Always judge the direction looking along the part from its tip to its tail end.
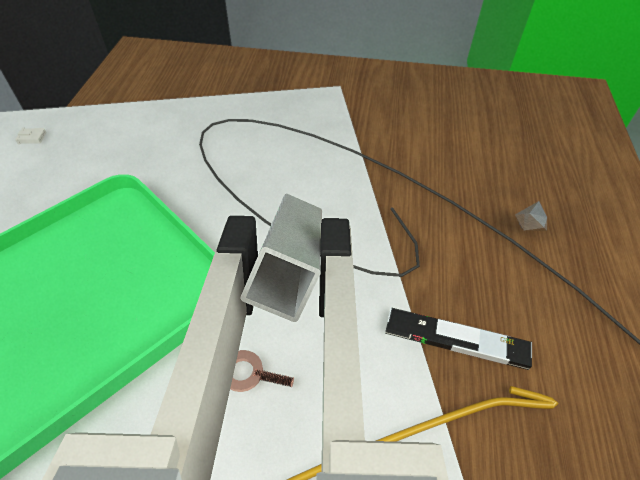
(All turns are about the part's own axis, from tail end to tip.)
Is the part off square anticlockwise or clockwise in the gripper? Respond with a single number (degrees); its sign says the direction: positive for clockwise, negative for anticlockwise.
-23
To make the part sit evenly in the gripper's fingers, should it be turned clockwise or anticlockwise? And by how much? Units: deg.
clockwise, 23 deg
